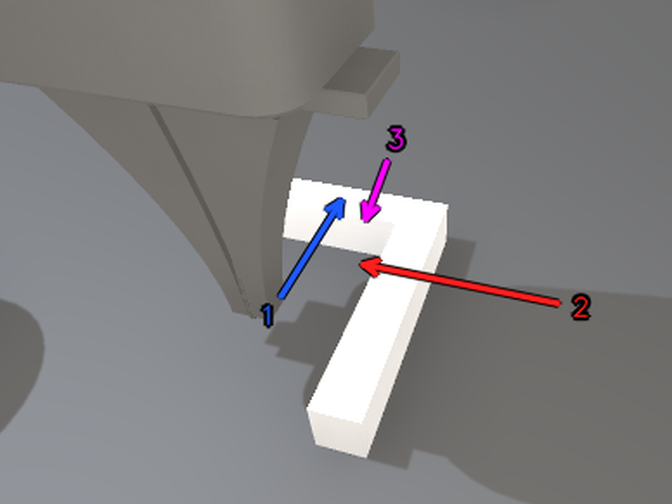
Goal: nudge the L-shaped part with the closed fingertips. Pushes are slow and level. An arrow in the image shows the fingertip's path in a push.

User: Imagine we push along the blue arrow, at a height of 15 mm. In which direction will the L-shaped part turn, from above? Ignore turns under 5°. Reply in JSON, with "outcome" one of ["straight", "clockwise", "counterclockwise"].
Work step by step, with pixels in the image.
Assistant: The push goes from (281, 296) to (340, 201).
In the image, it goes mostly up.
The center of mass is at (357, 263). Projected to the push's height, it's at (356, 254).
The push's line passes left of the center of mass.
Pushing up, left of the center of mass, turns it clockwise.
Answer: {"outcome": "clockwise"}
